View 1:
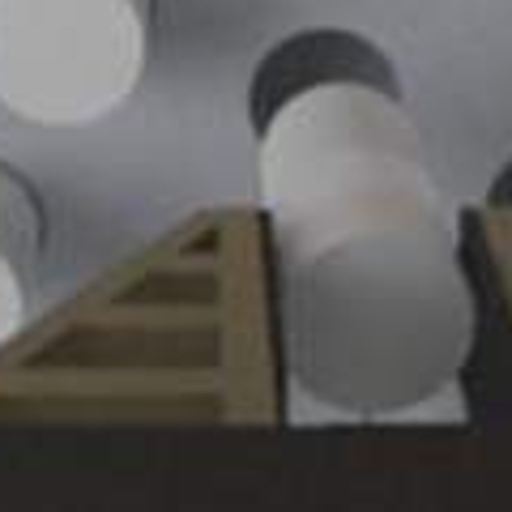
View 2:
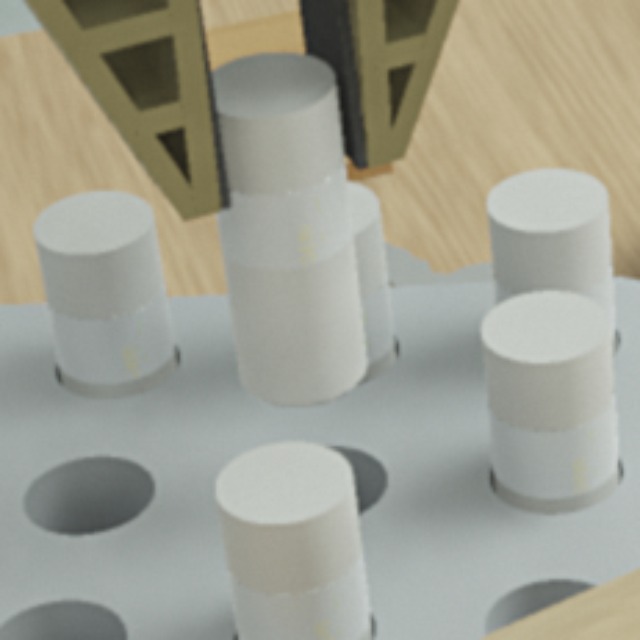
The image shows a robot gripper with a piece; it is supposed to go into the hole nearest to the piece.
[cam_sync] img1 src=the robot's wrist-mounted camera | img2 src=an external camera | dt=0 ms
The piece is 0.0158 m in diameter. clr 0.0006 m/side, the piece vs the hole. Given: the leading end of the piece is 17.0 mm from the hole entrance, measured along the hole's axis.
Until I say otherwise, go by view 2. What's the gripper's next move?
It's lined up and straight, so guide it straight in.
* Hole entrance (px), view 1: (325, 102)
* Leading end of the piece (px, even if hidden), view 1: (340, 155)
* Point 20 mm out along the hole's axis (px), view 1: (338, 163)
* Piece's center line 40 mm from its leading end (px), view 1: (375, 321)
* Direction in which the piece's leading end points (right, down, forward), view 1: [0.01, -0.38, 0.92]
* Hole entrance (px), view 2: (322, 484)
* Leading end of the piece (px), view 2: (304, 374)
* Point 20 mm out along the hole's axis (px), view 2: (305, 354)
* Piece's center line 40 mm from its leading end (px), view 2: (267, 91)
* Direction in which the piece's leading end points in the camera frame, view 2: [0.06, 0.81, 0.59]
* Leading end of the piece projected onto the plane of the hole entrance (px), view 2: (318, 484)
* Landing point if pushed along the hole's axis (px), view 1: (328, 104)
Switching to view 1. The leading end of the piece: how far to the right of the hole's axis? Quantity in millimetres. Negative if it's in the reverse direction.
0
